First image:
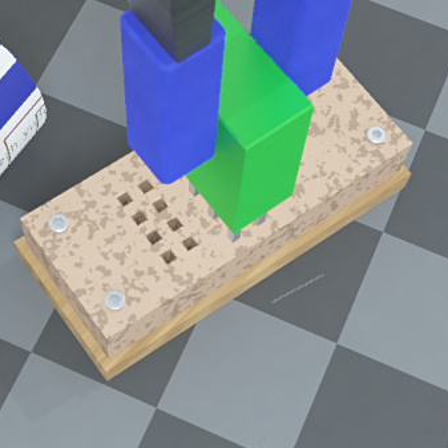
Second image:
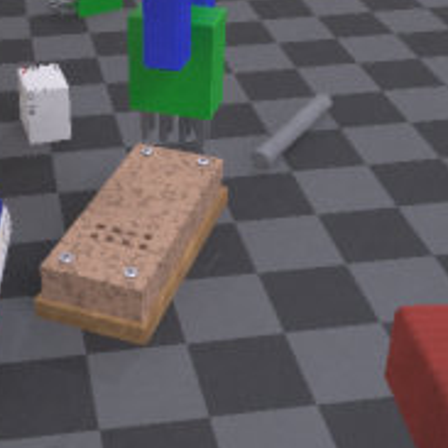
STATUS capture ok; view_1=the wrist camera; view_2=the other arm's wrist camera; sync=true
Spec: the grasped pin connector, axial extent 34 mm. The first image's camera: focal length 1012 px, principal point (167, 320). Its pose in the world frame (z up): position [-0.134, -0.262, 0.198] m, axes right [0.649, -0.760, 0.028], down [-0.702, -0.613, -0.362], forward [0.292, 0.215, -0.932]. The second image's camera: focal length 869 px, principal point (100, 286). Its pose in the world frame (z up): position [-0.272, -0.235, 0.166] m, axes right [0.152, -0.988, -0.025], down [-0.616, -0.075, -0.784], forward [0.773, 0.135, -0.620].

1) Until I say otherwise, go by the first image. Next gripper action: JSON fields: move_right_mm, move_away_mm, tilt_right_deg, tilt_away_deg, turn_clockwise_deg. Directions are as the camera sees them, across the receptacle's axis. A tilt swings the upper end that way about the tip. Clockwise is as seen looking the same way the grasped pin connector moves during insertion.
{"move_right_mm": -10.3, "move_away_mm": 12.5, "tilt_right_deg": 1, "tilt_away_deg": 0, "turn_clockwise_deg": 1}
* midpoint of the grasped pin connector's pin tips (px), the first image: (217, 194)
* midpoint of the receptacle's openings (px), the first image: (156, 220)
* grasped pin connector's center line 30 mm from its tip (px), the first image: (228, 86)
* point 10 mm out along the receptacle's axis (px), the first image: (157, 196)
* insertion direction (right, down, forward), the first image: [-0.03, 0.36, 0.93]
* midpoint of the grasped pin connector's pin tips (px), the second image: (175, 137)
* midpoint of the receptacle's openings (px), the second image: (120, 235)
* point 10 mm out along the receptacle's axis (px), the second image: (120, 207)
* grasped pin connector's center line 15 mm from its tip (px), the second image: (176, 85)
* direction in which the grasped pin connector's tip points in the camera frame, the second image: [0.05, 0.78, 0.63]
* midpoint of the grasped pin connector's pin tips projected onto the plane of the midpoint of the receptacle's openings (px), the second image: (172, 247)
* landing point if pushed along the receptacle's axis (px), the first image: (203, 282)

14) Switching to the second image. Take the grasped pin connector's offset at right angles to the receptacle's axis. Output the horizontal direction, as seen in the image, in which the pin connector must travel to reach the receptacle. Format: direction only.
left

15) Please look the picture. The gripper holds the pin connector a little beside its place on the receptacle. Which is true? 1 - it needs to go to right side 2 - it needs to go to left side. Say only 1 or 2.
2
